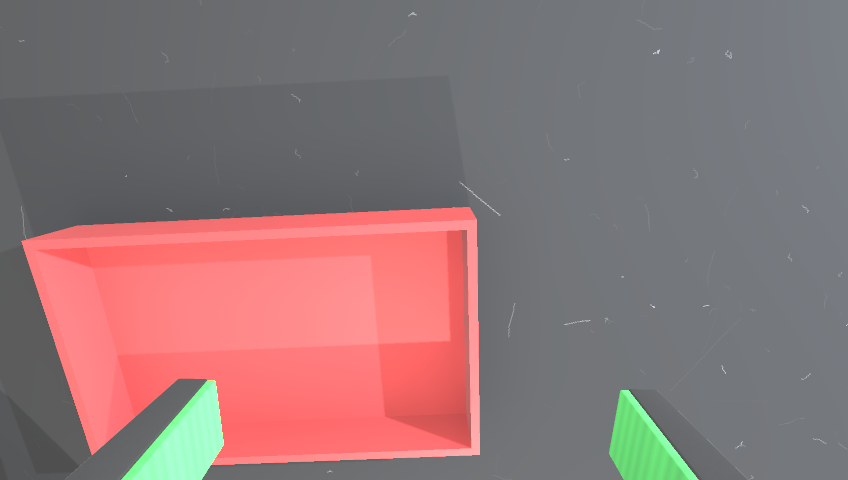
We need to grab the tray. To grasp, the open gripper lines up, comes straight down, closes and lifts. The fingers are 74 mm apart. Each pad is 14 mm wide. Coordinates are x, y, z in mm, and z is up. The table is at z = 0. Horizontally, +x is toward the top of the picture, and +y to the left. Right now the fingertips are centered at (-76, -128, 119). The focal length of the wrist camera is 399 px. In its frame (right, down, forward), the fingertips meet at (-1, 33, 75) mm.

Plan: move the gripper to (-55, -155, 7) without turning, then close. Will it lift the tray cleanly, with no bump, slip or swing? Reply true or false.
false

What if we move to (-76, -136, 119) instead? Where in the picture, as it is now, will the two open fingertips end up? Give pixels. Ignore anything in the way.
(262, 412) and (655, 421)

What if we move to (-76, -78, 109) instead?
(9, 379) and (359, 388)

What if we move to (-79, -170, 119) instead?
(447, 426) and (835, 435)

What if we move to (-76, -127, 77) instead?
(289, 313) and (544, 319)

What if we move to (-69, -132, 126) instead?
(219, 404) and (665, 415)

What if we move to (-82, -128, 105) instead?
(254, 392) and (582, 399)

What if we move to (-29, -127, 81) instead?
(267, 146) and (564, 154)

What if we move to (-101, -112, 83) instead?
(238, 403) and (493, 409)
